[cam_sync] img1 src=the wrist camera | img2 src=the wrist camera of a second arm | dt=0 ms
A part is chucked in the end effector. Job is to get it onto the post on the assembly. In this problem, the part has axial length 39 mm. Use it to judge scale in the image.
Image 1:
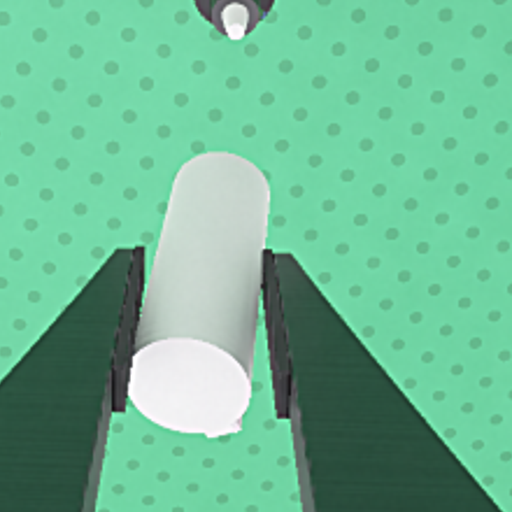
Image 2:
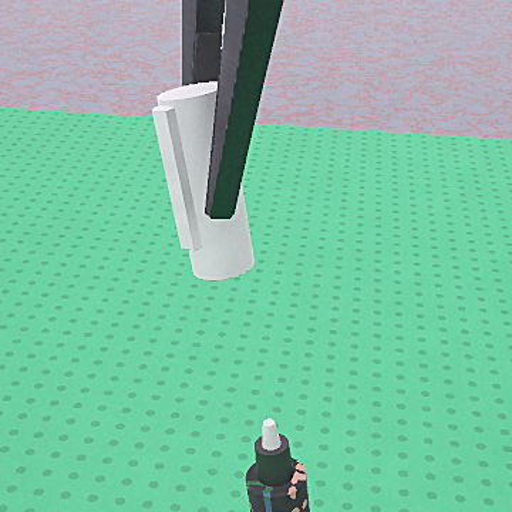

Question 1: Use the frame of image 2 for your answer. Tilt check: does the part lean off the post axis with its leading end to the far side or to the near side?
Near side

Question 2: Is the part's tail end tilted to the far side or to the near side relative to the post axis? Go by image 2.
Far side

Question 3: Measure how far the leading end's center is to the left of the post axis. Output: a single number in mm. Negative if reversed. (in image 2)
5.6

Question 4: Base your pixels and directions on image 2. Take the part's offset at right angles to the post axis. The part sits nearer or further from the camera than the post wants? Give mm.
Further, 1.5 mm.

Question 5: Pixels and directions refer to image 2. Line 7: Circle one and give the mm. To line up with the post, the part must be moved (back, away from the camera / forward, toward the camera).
Forward, toward the camera, 1.5 mm

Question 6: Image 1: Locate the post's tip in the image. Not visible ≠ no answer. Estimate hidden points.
(235, 31)

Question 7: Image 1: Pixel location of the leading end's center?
(221, 192)

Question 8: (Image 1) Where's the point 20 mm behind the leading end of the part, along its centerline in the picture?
(206, 277)

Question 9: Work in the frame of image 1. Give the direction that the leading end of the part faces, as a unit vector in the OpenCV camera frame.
[0.15, -0.44, 0.89]

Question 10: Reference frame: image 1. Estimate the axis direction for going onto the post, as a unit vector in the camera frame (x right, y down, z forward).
[0.05, -0.44, 0.90]

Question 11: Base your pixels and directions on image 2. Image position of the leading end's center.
(224, 268)

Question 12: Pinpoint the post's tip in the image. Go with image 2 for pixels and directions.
(268, 422)

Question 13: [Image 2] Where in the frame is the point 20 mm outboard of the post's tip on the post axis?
(260, 360)

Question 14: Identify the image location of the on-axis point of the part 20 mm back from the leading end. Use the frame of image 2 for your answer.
(208, 183)

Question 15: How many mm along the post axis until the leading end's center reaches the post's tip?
46.1 mm

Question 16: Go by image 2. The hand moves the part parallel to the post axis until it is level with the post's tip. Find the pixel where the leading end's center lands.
(247, 422)

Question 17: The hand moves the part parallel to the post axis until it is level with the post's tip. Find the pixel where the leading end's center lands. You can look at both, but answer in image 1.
(220, 55)

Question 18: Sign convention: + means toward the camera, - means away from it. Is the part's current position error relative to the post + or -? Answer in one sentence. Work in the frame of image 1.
The error is -.

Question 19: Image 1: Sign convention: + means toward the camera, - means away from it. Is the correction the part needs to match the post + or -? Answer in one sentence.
The correction is +.
